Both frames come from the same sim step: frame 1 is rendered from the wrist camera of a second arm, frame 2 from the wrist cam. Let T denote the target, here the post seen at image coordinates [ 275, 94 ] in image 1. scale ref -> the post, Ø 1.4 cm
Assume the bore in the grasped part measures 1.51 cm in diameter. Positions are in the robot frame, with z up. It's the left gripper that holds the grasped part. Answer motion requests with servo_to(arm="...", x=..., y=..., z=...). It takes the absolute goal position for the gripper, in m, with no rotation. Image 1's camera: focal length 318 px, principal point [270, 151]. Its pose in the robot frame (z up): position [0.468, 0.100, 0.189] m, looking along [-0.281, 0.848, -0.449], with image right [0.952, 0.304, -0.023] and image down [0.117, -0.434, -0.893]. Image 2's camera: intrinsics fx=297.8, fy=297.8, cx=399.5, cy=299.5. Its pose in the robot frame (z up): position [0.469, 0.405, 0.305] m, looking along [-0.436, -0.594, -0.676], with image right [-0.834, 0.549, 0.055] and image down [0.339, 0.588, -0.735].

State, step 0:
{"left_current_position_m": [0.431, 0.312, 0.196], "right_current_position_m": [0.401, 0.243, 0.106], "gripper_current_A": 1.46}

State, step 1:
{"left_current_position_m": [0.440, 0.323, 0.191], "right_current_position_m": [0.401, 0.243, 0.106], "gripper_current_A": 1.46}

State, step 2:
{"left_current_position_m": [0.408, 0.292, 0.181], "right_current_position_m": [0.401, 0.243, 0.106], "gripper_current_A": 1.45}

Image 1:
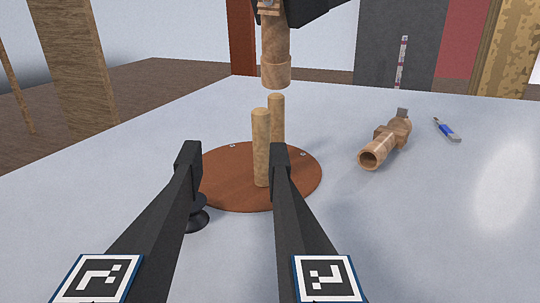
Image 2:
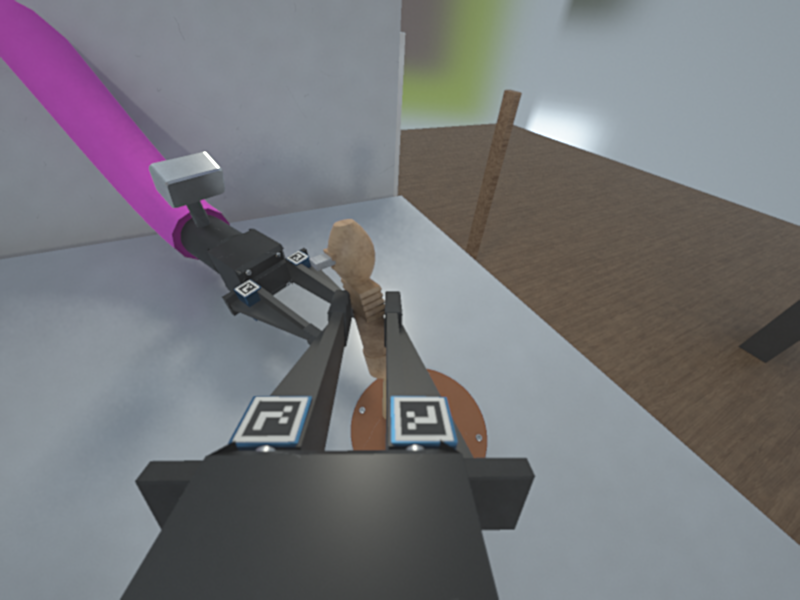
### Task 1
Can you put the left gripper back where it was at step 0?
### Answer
servo_to(arm="left", x=0.431, y=0.312, z=0.196)
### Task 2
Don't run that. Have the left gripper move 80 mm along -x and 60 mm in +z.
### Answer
servo_to(arm="left", x=0.328, y=0.292, z=0.241)
